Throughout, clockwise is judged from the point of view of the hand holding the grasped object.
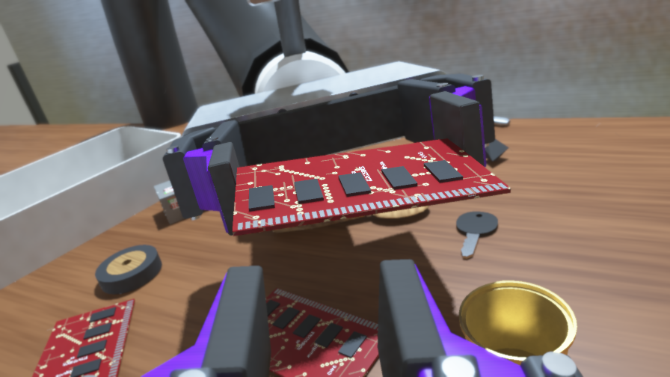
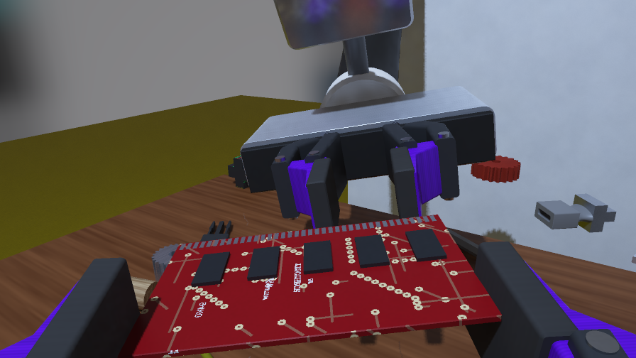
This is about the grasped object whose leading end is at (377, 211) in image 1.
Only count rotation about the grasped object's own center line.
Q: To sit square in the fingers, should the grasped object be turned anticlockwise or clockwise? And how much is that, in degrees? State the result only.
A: 6 degrees clockwise

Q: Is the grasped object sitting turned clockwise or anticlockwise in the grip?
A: anticlockwise
